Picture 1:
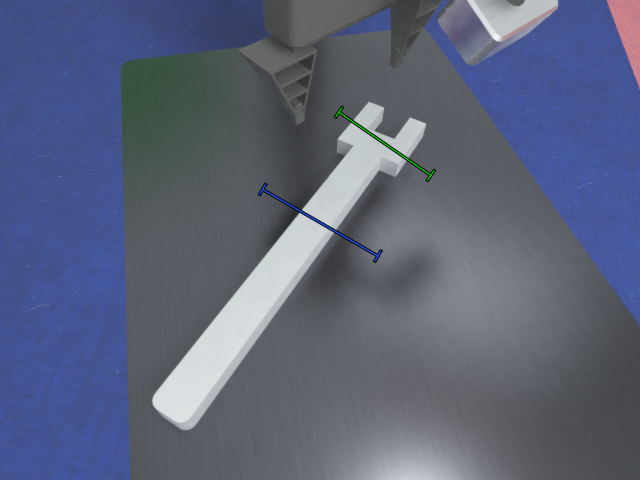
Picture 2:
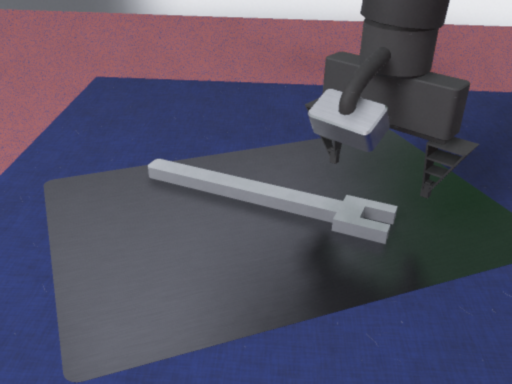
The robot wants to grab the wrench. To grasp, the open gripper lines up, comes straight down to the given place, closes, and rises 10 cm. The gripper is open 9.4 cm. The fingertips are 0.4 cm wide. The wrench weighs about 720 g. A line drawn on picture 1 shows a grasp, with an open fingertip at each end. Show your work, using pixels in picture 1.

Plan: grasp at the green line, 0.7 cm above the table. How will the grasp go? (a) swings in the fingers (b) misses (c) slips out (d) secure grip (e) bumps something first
Open fingertips: [338, 112] and [430, 175]
Way in: clear.
The fingers overlap it by 0.6 cm from their tips.
Width at the pads: 5.2 cm
Once gripped, the pads press on it about 15° from head-on.
Weight: about 720 g
Center of mass: [318, 221], 9.3 cm horizontally from the middle of where it's gripped
That's more twist than the pads can resist.
Answer: a
